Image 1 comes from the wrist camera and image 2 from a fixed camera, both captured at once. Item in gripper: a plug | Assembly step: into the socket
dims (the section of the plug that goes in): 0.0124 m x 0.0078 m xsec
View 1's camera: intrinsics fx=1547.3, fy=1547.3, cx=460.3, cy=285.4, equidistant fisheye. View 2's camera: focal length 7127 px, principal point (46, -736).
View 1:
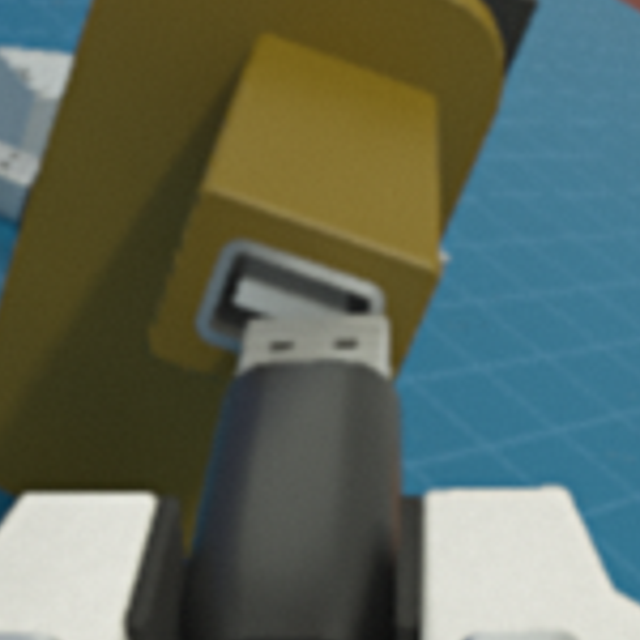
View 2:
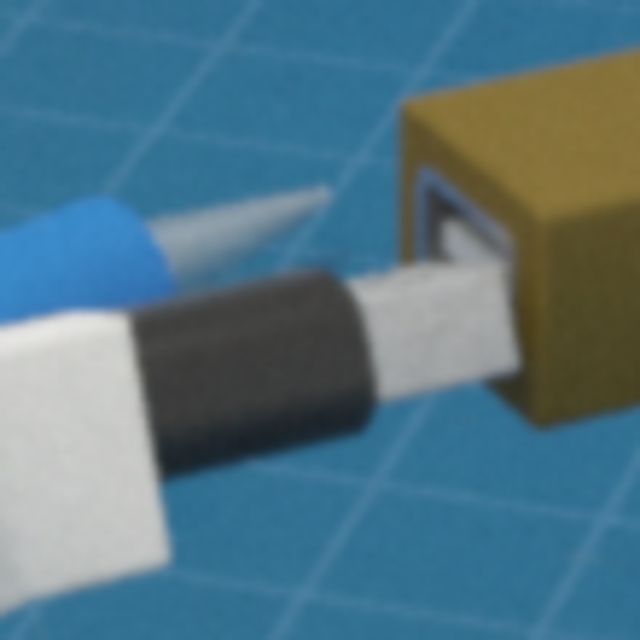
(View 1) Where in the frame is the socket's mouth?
(289, 313)
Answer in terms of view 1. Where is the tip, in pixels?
(319, 355)
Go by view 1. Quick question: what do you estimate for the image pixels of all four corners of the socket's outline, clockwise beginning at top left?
(236, 249), (374, 298), (342, 376), (206, 329)
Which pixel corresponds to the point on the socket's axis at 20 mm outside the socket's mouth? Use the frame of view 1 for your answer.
(270, 426)
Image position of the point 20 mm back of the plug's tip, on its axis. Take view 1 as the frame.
(307, 474)
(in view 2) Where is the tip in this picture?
(474, 316)
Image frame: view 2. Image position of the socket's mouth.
(466, 264)
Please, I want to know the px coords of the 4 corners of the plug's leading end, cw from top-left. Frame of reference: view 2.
(427, 262), (502, 264), (522, 371), (446, 366)
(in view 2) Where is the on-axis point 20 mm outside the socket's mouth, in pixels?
(223, 319)
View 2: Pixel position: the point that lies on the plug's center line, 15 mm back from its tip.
(292, 359)
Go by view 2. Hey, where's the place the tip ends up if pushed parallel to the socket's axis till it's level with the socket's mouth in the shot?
(490, 312)
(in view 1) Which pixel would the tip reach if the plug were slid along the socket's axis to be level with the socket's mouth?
(320, 348)
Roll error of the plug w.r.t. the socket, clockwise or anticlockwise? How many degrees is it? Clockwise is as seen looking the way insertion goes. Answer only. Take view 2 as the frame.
23° anticlockwise
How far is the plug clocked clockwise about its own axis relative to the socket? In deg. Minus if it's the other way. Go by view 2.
-23
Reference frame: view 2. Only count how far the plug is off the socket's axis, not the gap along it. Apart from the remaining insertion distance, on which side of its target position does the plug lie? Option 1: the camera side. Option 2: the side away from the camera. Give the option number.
1
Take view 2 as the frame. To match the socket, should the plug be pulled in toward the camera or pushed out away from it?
Pushed out
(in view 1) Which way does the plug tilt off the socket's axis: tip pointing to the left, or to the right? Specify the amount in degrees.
1° left
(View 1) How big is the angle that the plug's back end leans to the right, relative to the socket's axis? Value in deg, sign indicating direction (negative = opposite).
1
